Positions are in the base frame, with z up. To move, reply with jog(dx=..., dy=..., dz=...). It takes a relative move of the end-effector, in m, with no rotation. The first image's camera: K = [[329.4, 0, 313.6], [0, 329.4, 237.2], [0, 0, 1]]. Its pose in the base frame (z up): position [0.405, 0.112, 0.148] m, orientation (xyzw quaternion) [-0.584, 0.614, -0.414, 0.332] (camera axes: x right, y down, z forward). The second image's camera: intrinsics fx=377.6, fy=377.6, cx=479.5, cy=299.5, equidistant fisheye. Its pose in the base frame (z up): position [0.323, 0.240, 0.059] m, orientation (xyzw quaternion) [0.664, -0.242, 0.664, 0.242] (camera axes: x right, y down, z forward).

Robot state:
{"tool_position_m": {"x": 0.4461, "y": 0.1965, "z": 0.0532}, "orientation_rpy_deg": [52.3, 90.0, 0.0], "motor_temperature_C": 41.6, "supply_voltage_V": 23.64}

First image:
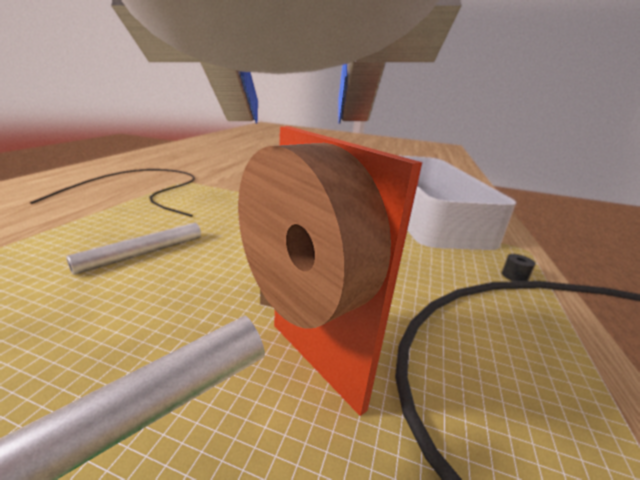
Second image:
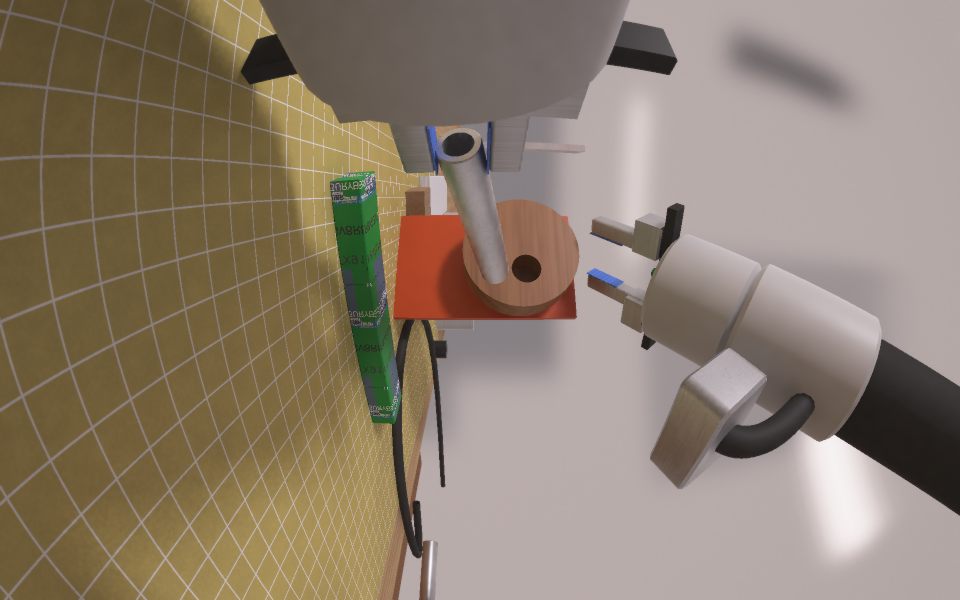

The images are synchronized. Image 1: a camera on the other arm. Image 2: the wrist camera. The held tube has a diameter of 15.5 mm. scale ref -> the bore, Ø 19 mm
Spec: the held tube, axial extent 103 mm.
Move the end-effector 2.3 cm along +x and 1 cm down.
jog(dx=0.0230, dy=0.0000, dz=-0.0100)
